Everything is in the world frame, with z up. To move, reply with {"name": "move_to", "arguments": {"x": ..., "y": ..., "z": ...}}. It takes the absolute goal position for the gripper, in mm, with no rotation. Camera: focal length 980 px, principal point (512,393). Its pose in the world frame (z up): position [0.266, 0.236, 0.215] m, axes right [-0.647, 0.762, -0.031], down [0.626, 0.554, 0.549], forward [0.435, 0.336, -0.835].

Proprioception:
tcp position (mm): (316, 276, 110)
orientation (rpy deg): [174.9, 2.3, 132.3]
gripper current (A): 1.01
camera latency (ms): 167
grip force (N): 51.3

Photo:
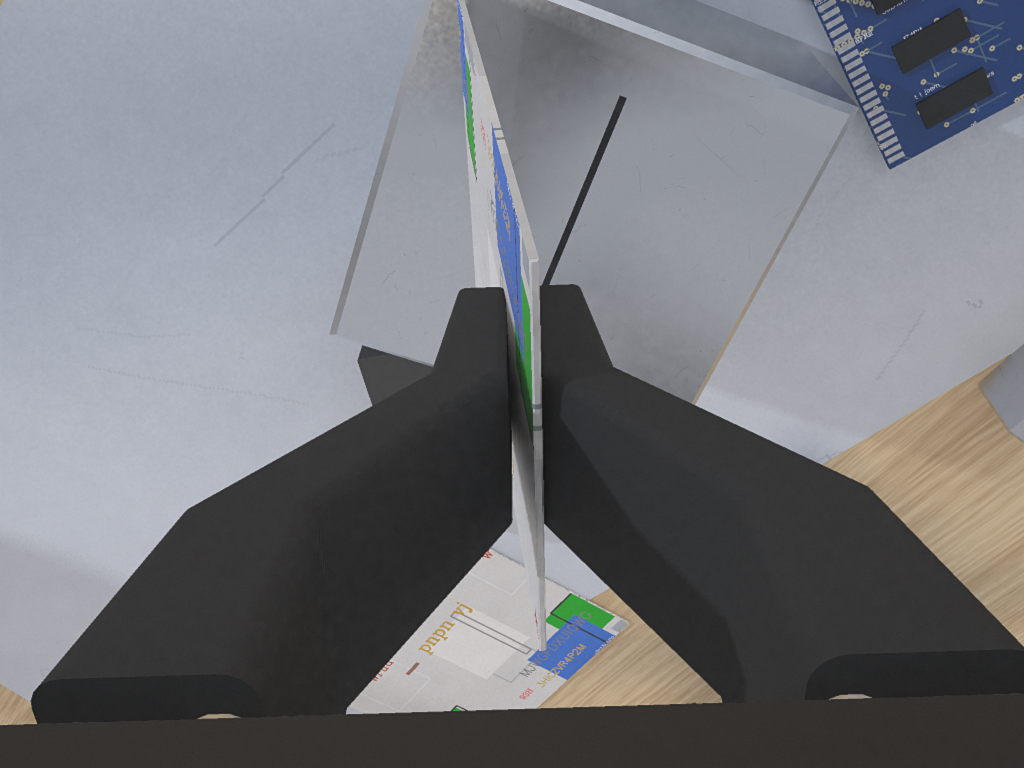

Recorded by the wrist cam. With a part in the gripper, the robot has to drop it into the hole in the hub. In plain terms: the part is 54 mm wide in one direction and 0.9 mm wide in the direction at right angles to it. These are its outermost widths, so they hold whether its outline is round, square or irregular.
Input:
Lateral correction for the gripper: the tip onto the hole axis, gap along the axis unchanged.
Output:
{"name": "move_to", "arguments": {"x": 317, "y": 300, "z": 110}}
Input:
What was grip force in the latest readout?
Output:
51.3 N
